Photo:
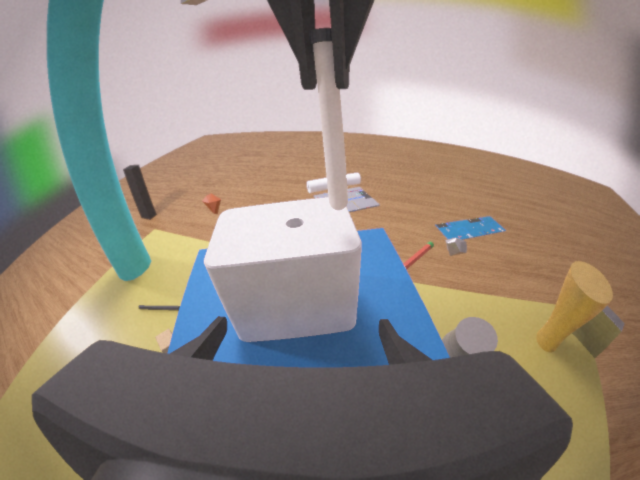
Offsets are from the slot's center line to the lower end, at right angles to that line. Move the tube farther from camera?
Yes

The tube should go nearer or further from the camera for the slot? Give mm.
Further, 6.3 mm.

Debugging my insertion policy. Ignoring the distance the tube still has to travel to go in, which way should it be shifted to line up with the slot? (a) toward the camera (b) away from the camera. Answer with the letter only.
b

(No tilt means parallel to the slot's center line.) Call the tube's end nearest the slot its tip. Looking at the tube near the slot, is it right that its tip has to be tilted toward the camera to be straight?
No

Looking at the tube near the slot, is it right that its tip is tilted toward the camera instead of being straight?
Yes

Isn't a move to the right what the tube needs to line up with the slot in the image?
No

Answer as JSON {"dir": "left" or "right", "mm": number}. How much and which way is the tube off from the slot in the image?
{"dir": "right", "mm": 20.6}

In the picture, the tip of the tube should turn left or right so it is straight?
left

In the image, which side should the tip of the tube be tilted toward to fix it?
Left
